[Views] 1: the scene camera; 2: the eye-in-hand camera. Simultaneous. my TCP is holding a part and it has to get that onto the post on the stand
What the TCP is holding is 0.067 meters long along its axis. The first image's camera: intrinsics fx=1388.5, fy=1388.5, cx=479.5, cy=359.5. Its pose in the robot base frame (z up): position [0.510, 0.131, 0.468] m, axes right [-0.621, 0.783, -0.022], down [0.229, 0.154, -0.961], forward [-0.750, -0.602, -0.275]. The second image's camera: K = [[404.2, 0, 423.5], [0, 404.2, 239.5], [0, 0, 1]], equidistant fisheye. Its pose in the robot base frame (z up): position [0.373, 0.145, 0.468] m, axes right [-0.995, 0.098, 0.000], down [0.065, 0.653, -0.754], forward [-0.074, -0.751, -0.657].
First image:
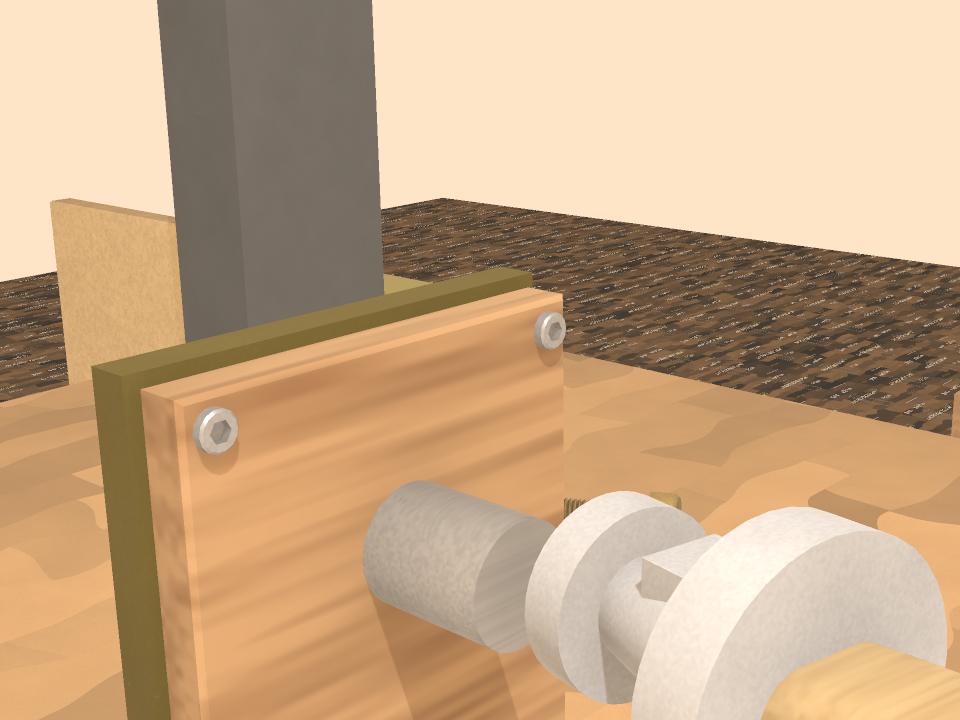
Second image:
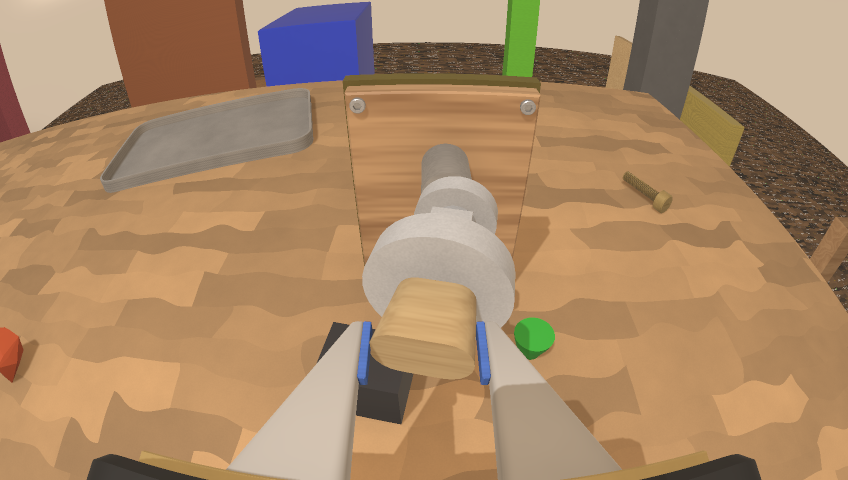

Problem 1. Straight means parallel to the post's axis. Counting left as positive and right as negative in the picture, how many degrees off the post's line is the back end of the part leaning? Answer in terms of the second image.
12°

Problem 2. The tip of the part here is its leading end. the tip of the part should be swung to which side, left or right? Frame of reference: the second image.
left

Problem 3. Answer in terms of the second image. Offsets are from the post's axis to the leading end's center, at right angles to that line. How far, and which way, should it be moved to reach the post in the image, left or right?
3.4 mm left

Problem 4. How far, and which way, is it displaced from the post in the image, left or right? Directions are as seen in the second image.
3.4 mm right

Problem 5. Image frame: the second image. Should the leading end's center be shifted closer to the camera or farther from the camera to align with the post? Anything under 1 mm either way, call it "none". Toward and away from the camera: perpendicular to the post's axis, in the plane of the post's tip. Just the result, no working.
farther

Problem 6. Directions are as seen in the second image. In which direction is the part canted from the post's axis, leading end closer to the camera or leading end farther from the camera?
farther

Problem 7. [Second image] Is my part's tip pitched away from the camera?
Yes.

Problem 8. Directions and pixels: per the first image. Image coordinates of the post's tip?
[521, 585]

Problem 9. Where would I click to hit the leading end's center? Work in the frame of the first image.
[605, 587]

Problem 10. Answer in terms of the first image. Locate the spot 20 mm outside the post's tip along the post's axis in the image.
[621, 624]

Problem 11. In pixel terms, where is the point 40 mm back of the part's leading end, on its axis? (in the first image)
[802, 693]

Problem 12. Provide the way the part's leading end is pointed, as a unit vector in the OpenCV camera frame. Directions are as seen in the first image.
[-0.56, -0.21, 0.80]

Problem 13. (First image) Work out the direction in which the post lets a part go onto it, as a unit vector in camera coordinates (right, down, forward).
[-0.72, -0.18, 0.67]

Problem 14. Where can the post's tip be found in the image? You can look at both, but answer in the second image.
[447, 195]

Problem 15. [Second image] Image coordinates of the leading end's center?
[457, 210]

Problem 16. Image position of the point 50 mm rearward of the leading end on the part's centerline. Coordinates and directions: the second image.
[432, 311]

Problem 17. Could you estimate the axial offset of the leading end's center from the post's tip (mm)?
14.3 mm

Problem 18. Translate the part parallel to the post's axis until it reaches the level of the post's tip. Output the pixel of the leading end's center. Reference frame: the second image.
[455, 189]

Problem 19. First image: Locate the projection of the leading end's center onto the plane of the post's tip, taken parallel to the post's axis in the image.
[534, 561]

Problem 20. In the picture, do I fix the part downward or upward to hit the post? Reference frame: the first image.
Fix it downward in the picture.

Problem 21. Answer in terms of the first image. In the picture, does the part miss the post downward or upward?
It misses upward in the picture.
